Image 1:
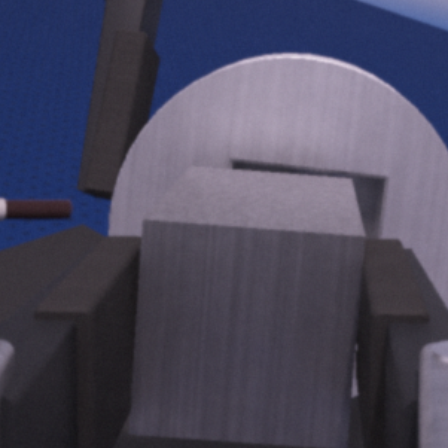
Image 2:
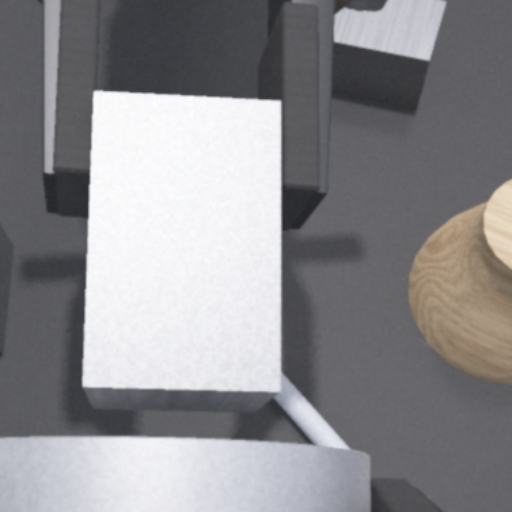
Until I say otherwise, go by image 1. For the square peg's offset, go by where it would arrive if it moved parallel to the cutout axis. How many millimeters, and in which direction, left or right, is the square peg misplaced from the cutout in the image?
6.3 mm, left
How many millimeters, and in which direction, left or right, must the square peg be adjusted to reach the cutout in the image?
6.3 mm, right
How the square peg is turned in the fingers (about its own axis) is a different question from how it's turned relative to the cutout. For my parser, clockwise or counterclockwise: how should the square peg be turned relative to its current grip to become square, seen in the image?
counterclockwise
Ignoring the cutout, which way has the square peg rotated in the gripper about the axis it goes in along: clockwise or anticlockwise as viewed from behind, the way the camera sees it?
clockwise
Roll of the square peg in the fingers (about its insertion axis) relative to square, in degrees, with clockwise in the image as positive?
4°
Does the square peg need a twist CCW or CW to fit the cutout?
It needs a 2° twist CW.
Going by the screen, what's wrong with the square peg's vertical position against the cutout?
It's high
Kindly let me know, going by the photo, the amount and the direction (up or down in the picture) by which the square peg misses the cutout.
Up, 1.2 mm
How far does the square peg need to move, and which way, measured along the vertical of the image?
1.2 mm toward the bottom
